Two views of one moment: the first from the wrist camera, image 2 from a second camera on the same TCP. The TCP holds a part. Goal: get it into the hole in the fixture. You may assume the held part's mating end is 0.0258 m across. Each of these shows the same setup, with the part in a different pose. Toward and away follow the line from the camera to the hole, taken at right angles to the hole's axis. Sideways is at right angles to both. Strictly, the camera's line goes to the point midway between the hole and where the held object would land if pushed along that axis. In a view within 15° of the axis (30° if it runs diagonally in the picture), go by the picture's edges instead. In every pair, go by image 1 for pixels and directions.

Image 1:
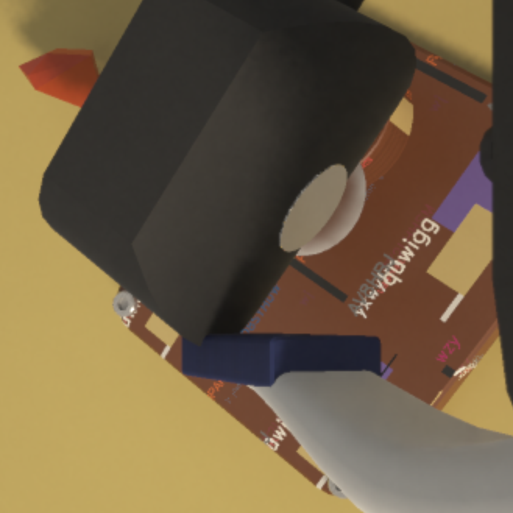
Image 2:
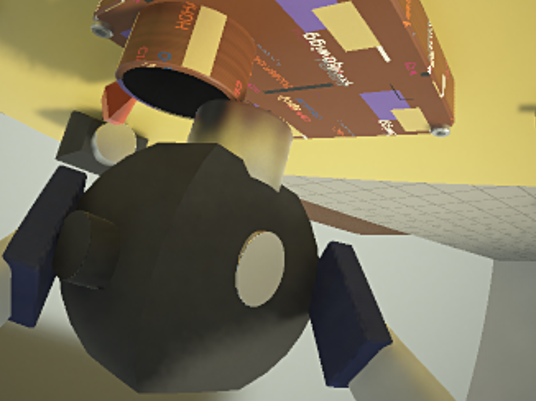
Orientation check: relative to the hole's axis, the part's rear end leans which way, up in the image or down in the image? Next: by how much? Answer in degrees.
Up, 2.8 degrees
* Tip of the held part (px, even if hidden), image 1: (306, 195)
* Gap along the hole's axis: 0.8 mm

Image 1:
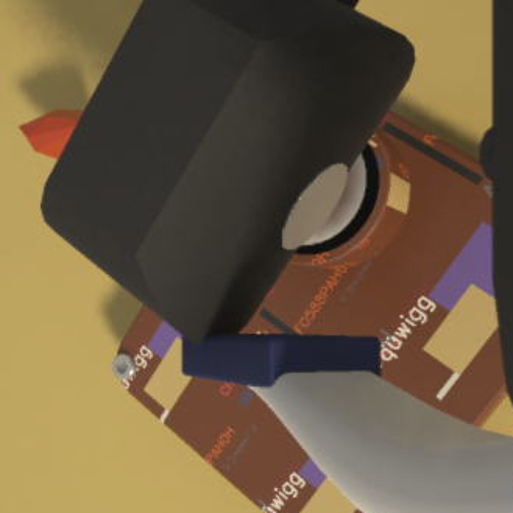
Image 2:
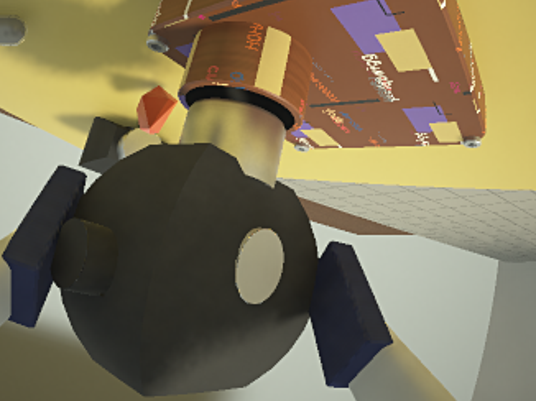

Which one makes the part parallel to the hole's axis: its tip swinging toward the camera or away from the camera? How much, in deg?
0.0 degrees

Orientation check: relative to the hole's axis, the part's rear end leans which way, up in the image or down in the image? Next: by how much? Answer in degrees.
0.0 degrees
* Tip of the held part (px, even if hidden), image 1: (306, 184)
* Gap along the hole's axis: 2.1 mm

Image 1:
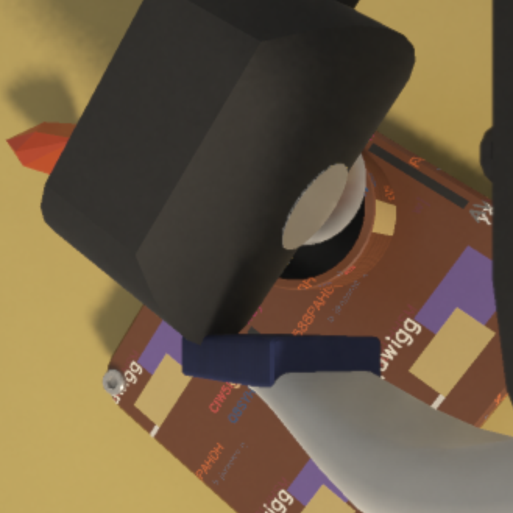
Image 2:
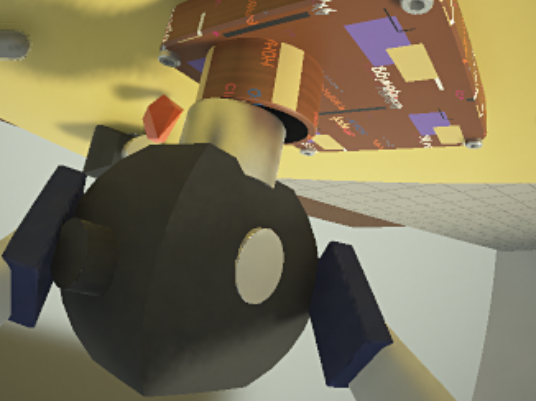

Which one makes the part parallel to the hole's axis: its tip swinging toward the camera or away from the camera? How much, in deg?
Away, 0.9 degrees

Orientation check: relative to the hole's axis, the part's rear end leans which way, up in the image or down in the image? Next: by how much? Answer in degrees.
Up, 2.0 degrees
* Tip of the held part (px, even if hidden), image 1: (306, 184)
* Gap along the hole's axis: 0.6 mm

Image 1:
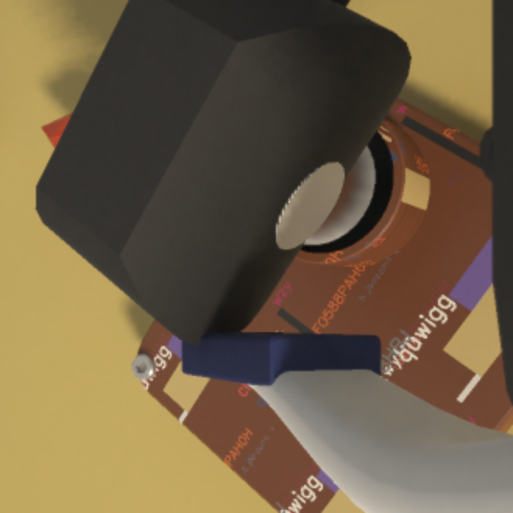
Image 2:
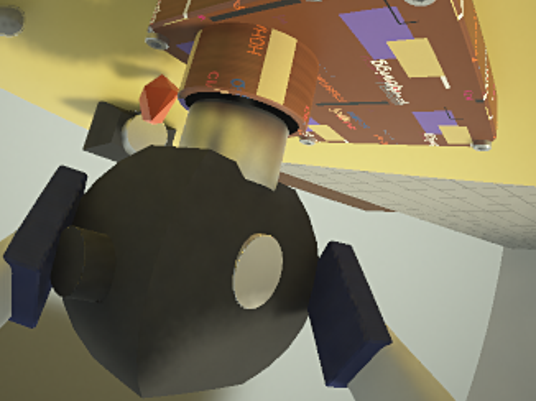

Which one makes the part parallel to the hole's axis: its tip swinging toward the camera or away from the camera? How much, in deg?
0.0 degrees

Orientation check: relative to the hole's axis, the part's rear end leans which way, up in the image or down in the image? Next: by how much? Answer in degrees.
Up, 0.1 degrees
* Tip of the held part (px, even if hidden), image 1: (316, 183)
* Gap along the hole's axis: 0.2 mm
